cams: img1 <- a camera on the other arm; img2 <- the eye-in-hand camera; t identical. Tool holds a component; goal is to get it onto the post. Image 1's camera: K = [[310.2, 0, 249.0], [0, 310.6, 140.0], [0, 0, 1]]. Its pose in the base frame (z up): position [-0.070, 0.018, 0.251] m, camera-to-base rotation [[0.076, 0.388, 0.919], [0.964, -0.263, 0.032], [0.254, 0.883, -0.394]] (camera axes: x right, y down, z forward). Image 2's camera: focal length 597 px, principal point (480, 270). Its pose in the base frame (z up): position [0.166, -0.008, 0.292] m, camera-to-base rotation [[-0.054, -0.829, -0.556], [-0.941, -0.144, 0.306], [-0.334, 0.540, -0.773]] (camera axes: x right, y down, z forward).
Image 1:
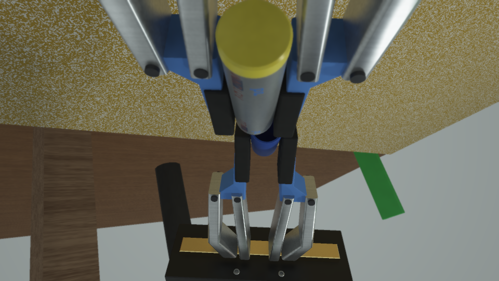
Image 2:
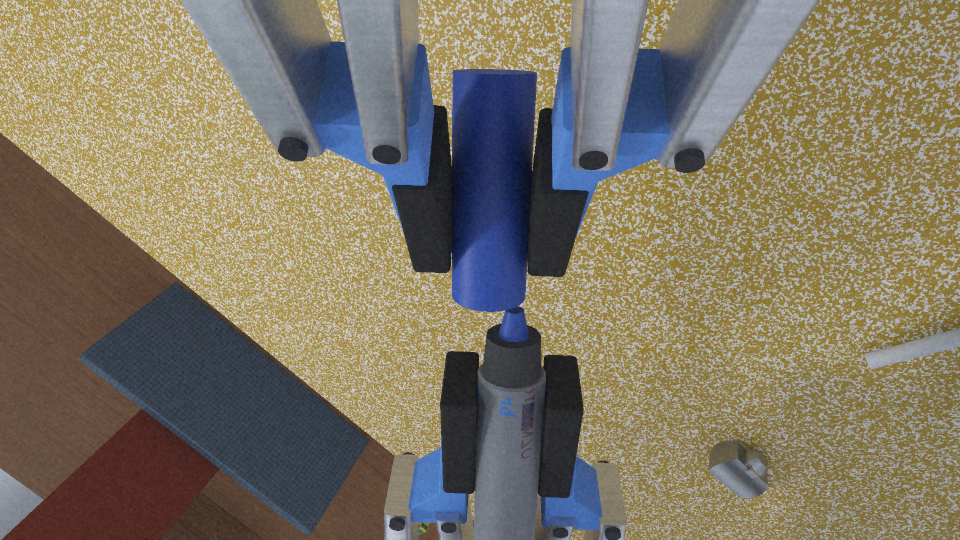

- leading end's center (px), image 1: (266, 127)
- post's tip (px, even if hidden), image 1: (254, 125)
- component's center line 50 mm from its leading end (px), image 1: (264, 143)
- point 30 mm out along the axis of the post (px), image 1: (254, 136)
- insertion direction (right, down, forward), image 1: [-0.02, -0.18, -0.98]
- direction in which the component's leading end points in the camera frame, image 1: [-0.02, -0.18, -0.98]
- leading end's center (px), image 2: (488, 296)
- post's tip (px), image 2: (514, 309)
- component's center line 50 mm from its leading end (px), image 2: (494, 82)
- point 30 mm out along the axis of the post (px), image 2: (520, 190)
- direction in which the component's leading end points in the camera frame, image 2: [-0.02, 0.93, 0.37]
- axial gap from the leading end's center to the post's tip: 3.4 mm
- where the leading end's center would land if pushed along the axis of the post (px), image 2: (488, 309)
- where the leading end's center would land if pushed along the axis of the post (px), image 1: (267, 125)
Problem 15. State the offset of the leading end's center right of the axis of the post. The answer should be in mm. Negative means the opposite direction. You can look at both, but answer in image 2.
-6.6
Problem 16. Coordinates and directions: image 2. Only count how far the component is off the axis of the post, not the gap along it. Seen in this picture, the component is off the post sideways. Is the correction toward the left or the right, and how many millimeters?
Toward the right, 6.6 mm
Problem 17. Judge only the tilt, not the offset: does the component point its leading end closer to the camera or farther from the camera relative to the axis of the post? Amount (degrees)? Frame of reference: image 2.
0°
